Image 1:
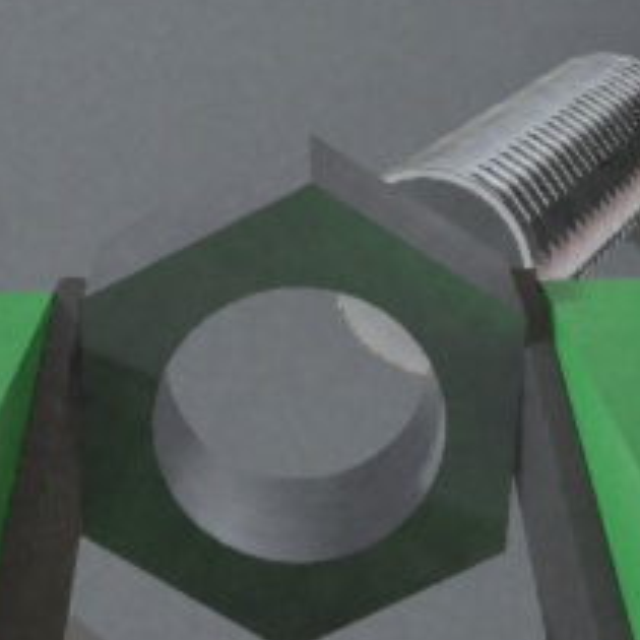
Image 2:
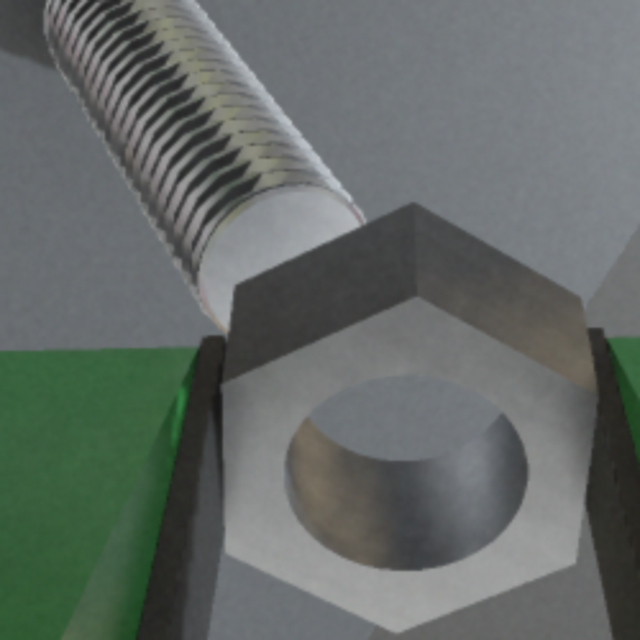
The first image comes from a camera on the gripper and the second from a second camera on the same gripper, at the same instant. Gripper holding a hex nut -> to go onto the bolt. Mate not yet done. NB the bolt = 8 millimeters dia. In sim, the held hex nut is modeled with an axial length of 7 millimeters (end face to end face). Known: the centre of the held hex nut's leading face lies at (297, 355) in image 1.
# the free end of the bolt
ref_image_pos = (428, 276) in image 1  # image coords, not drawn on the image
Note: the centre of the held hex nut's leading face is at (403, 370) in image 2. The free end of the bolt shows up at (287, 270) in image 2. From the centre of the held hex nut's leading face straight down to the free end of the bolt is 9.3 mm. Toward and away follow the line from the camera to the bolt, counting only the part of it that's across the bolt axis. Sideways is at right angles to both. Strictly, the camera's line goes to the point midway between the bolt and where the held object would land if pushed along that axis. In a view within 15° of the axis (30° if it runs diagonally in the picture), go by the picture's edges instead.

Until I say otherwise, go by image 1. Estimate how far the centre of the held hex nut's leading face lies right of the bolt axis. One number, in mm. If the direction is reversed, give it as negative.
-1
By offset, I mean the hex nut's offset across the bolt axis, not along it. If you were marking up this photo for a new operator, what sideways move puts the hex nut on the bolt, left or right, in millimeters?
Right, 1 mm
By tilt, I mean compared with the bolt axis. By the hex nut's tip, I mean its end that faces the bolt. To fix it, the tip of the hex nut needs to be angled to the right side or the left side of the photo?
It needs to be angled to the right side.
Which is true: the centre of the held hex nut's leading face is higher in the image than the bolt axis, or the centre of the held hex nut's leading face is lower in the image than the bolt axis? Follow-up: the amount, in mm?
0 mm
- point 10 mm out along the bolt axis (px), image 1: (331, 352)
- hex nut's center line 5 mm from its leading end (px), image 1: (298, 407)
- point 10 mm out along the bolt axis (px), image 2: (375, 397)
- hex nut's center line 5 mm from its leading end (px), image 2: (405, 447)
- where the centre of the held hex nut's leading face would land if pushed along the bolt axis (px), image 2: (319, 254)
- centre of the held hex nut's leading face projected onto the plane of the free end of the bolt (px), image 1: (391, 284)
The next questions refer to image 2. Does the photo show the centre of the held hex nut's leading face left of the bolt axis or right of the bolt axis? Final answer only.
right
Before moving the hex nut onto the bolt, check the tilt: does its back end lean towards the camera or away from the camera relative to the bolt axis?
towards
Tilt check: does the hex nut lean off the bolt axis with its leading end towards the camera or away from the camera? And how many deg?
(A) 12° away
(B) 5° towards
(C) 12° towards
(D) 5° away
A
